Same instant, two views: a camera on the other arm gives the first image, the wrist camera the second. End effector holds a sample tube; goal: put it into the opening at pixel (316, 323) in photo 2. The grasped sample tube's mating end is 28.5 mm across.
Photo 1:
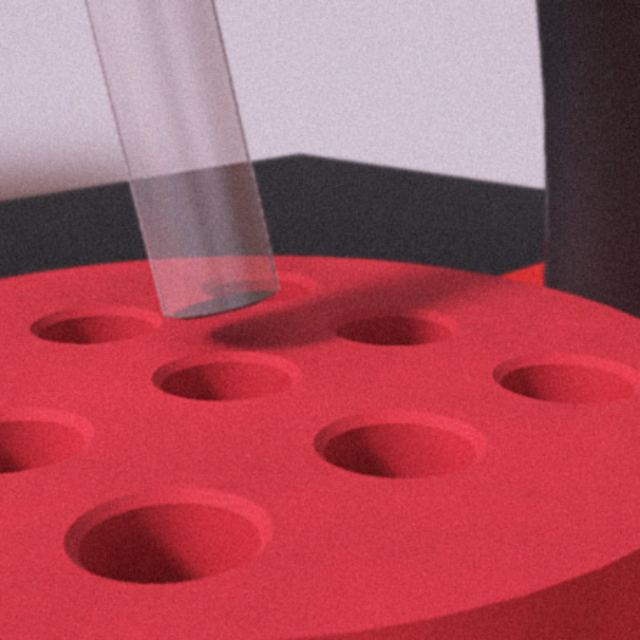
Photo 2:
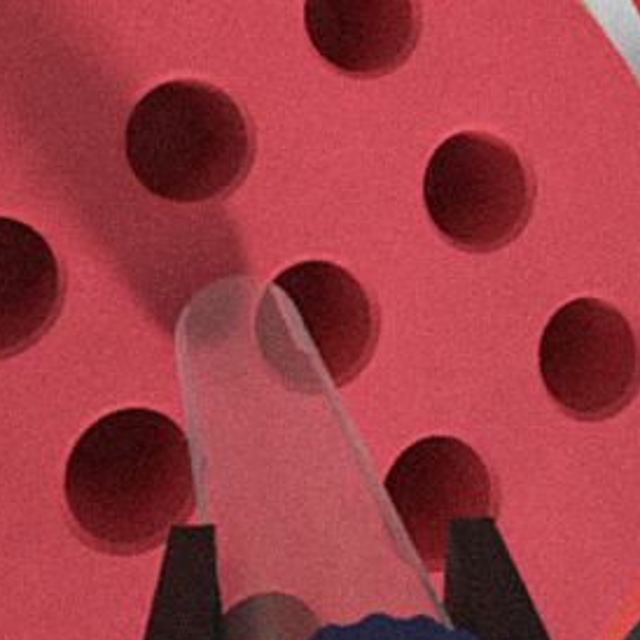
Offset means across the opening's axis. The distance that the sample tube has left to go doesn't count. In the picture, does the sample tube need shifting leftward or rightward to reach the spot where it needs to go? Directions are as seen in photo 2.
It needs shifting rightward.
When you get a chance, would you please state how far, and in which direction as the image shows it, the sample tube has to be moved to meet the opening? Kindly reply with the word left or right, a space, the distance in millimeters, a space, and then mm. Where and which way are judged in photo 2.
right 21.9 mm
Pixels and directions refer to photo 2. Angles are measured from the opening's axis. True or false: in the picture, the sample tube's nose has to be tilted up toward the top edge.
False
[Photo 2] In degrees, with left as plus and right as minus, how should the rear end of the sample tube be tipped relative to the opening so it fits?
-7°
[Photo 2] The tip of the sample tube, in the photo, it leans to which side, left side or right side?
right
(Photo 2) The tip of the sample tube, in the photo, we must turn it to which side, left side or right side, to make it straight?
left
